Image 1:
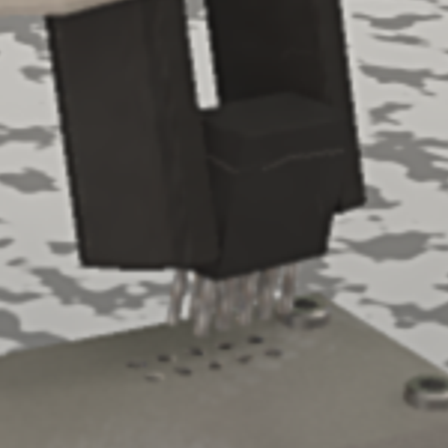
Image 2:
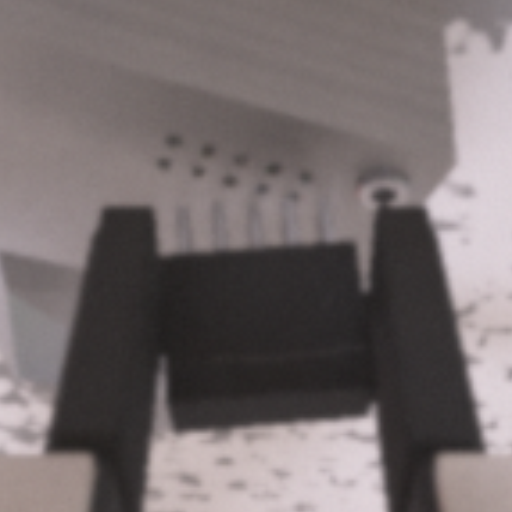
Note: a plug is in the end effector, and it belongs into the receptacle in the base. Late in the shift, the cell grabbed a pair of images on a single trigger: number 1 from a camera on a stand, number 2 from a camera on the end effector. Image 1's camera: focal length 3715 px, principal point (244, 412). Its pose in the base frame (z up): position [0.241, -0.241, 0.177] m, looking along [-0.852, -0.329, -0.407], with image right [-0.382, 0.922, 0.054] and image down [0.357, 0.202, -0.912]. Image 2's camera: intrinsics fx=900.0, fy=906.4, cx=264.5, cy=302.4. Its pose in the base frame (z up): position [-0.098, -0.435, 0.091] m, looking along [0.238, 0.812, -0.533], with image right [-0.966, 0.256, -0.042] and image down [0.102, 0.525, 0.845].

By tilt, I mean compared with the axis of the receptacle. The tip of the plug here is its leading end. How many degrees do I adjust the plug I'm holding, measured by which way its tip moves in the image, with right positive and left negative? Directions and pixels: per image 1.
7°
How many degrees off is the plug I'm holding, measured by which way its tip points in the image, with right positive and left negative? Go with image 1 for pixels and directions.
-7°
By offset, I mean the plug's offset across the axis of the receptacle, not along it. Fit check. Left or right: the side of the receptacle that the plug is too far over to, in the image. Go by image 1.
Right
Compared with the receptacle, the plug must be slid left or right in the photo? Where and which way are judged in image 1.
Left
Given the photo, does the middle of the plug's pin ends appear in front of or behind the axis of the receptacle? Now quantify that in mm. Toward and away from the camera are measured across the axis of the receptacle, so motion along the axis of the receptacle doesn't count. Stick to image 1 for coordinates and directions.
Behind, 1 mm
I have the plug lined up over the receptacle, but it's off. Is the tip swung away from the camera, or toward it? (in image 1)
Toward the camera.
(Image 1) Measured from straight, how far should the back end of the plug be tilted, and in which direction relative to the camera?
4°, toward the camera
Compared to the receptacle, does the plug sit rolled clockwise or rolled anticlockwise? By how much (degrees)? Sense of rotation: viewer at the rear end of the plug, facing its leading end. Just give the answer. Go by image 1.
Anticlockwise, 20°
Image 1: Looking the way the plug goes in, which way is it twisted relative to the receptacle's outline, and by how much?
Counterclockwise, 20°
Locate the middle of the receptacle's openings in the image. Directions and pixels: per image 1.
(204, 358)
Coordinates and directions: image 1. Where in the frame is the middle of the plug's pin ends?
(228, 316)
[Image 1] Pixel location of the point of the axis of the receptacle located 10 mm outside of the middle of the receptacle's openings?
(209, 265)
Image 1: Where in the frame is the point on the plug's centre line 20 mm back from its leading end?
(265, 125)
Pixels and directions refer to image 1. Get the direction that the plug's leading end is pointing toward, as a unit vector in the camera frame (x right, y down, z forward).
[-0.18, 0.92, 0.34]
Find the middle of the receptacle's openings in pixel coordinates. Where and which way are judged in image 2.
(236, 171)
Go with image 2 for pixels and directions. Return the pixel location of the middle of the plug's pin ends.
(252, 213)
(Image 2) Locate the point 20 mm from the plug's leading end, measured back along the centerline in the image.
(271, 397)
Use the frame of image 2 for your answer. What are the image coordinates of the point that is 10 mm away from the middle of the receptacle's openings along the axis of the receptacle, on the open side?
(229, 251)
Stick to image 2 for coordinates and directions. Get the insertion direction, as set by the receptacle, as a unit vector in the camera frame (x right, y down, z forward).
[0.04, -0.84, 0.53]
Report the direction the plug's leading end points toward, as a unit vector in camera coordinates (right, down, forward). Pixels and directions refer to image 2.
[-0.09, -0.87, 0.48]
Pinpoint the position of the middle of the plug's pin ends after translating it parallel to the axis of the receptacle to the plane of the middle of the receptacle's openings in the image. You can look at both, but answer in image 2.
(254, 180)
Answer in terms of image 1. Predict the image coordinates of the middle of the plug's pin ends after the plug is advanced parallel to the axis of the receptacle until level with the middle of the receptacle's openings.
(226, 356)
